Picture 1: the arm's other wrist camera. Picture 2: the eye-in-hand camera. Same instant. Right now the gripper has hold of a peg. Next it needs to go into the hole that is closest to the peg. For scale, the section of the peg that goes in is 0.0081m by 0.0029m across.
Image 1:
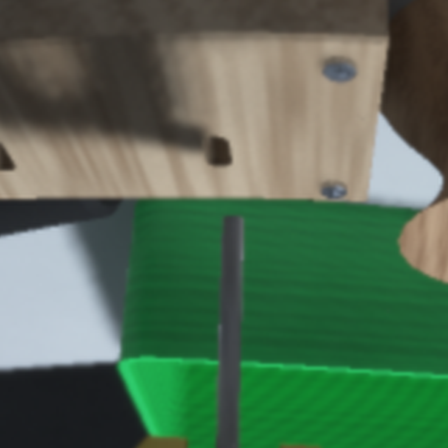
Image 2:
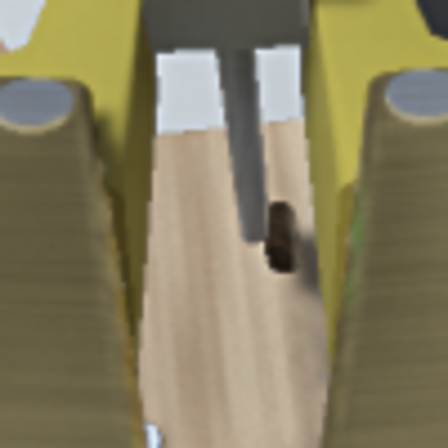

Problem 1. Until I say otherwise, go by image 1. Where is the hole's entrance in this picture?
(217,152)
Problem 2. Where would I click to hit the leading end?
(232,227)
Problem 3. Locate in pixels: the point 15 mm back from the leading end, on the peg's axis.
(230,330)
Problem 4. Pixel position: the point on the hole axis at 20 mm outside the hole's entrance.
(206,279)
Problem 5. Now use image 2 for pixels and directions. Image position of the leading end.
(253,209)
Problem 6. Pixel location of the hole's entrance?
(281,237)
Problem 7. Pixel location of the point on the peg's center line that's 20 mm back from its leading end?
(244,125)
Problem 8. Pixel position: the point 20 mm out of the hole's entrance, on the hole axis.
(284,165)
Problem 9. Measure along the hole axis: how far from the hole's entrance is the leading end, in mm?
12.8 mm
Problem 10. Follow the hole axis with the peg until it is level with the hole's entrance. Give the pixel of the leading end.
(253,252)
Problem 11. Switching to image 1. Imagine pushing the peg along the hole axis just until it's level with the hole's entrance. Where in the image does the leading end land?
(238,147)
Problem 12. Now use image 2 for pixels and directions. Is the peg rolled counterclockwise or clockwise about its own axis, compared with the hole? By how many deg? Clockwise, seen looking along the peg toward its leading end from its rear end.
5.5° clockwise
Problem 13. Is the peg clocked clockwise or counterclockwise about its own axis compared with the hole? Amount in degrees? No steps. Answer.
5.5° clockwise
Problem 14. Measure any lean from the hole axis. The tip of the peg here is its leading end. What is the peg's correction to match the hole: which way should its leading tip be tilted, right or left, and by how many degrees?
Left, 2.2 degrees
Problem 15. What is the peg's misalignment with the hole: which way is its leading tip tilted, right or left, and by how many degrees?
Right, 2.2 degrees
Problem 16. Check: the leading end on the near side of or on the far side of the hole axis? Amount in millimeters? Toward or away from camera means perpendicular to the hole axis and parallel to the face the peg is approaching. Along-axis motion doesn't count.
1.9 mm to the near side
